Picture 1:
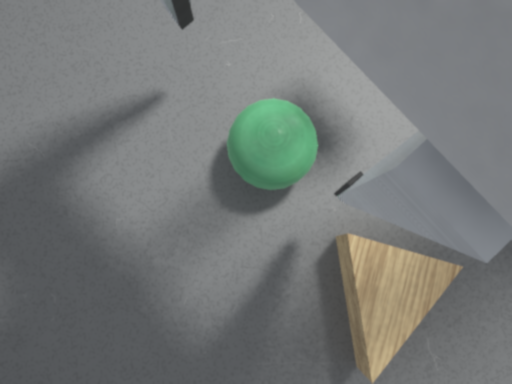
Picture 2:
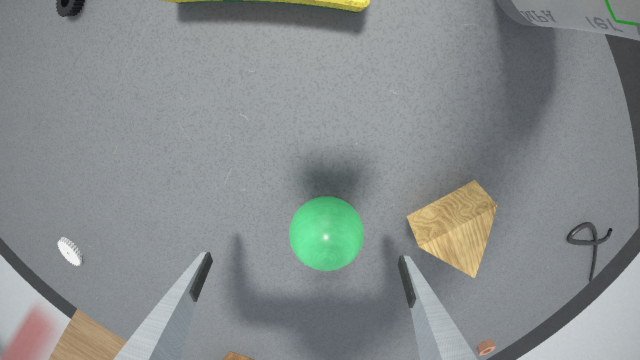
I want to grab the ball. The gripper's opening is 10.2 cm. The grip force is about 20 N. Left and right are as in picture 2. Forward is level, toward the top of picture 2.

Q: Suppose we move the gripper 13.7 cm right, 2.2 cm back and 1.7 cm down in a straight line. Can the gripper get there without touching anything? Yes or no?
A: No
